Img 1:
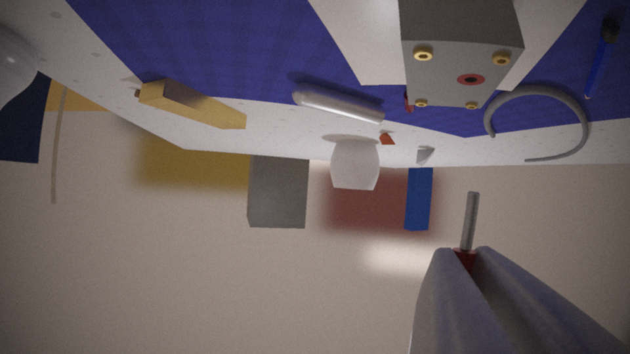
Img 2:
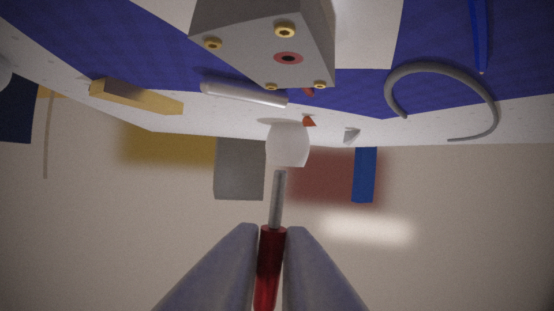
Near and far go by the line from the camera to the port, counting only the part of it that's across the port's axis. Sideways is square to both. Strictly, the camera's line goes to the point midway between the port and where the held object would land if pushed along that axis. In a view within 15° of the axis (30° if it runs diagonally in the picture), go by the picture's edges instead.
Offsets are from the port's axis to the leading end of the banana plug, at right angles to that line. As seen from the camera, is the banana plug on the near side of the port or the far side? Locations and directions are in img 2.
near
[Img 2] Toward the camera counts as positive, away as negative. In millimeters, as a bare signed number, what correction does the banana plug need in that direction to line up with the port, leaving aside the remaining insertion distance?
-0.9
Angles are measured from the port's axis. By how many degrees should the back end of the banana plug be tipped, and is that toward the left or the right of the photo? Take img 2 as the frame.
3°, toward the right.
